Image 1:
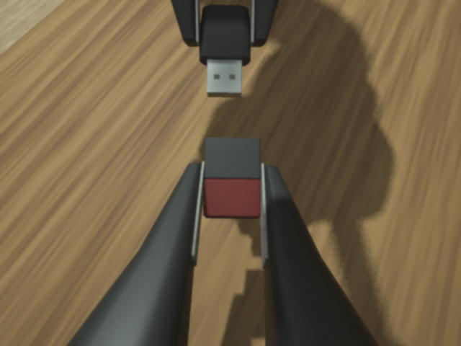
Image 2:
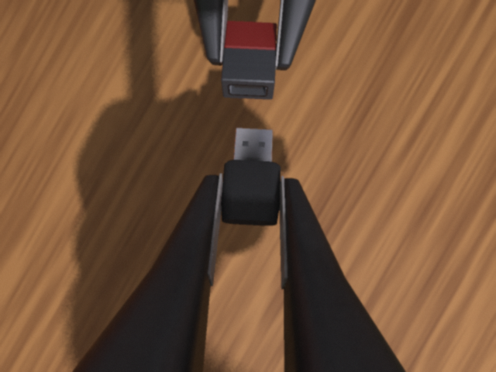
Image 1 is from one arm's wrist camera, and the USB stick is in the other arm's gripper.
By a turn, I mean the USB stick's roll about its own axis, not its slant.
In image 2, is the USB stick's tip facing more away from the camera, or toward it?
Away
